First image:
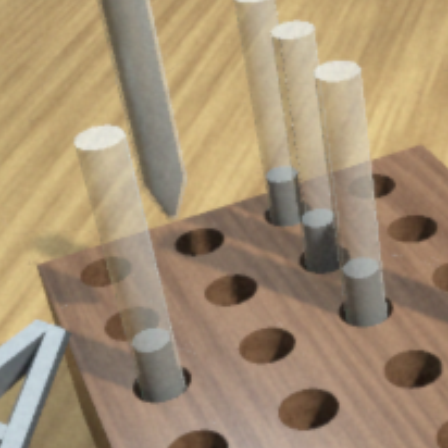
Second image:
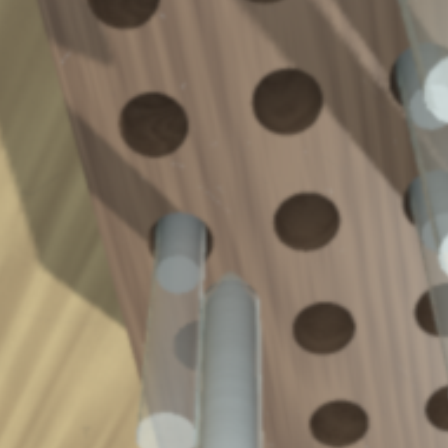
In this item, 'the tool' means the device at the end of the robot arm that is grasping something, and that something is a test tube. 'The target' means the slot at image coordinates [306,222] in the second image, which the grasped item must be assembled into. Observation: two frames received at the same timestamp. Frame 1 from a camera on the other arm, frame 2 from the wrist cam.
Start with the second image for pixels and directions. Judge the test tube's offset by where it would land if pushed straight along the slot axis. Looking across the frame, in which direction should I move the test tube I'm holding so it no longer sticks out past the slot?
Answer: To the right.
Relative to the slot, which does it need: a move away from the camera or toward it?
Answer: away
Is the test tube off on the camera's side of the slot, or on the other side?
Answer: the camera's side
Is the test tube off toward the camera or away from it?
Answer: toward
